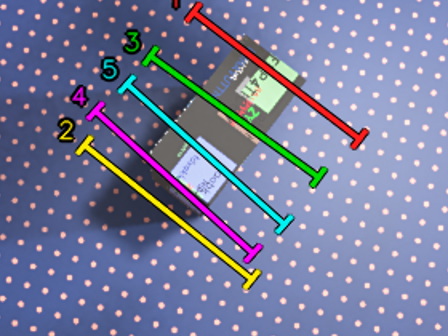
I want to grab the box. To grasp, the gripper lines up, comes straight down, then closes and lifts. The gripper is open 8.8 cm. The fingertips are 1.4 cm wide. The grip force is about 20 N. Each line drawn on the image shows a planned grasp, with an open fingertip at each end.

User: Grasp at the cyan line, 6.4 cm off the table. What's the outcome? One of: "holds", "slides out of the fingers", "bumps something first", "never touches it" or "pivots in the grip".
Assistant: holds
